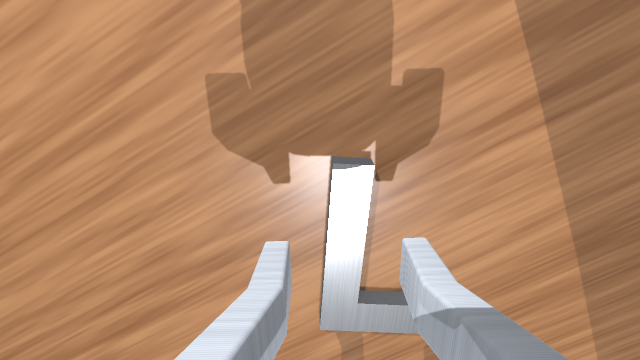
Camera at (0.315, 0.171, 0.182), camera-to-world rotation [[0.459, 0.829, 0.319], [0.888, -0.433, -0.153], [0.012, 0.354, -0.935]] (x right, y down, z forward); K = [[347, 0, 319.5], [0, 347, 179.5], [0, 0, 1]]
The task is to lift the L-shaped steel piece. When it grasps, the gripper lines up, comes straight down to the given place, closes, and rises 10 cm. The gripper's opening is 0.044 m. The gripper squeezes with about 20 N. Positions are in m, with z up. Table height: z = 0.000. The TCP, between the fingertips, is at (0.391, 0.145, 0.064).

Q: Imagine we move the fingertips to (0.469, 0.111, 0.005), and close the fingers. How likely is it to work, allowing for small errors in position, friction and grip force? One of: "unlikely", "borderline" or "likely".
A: unlikely

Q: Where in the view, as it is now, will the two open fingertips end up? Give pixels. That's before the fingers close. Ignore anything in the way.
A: (308, 321) and (376, 319)

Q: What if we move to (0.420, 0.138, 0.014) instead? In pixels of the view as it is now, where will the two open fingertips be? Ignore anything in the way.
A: (311, 255) and (389, 253)

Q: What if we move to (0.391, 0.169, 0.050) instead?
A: (342, 222) and (445, 220)

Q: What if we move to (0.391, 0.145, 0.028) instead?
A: (295, 221) and (384, 219)

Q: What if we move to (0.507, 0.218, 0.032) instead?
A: (508, 333) and (586, 331)

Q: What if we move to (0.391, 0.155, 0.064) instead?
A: (314, 253) and (425, 250)

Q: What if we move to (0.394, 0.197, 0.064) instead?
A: (414, 213) and (530, 210)

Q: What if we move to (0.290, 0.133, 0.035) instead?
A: (142, 38) and (255, 35)

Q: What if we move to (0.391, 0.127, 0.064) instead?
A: (252, 281) and (360, 278)
